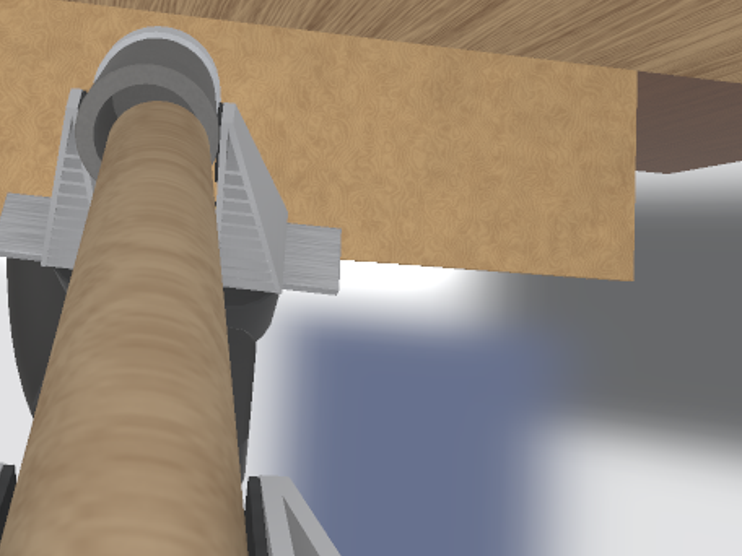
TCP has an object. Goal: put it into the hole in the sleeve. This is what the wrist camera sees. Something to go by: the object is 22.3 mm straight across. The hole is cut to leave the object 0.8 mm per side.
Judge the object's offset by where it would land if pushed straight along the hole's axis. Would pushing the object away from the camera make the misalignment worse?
Yes
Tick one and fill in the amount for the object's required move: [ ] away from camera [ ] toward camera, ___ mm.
Toward camera, 1 mm
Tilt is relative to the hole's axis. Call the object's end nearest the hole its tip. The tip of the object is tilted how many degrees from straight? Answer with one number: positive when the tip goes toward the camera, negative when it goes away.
+4°
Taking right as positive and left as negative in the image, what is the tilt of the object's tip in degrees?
-2°
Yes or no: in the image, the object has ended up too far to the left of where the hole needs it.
No
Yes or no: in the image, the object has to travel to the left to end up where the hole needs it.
Yes
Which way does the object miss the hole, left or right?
right
